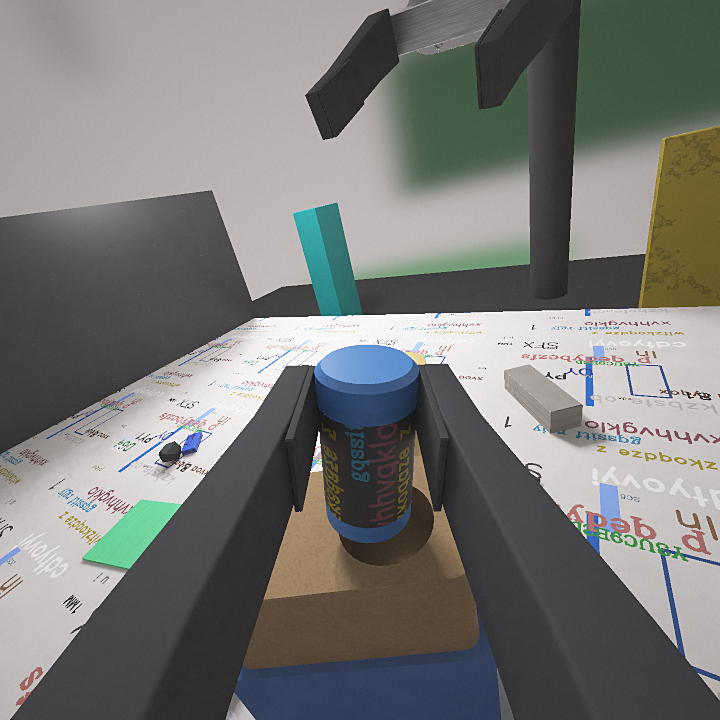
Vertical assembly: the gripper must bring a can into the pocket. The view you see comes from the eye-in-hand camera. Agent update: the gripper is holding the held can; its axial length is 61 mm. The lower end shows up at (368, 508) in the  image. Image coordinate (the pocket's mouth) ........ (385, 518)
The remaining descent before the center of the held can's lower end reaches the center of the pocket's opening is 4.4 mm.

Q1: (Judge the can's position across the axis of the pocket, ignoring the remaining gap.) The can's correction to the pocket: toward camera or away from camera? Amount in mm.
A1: Toward camera, 2.6 mm.
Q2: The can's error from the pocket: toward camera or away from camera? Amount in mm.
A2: Away from camera, 2.6 mm.
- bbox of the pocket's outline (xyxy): [338, 481, 433, 565]
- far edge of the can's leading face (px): (361, 482)
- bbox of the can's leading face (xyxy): [331, 481, 404, 541]
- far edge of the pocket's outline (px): (374, 483)
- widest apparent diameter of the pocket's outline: 97 px
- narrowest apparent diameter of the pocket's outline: 82 px
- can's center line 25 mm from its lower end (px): (367, 456)
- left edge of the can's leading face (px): (332, 514)
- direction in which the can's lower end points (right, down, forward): [0.02, 0.91, 0.42]
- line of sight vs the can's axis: 41°
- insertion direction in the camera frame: [0.21, 0.88, 0.42]
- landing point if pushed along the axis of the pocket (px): (370, 516)
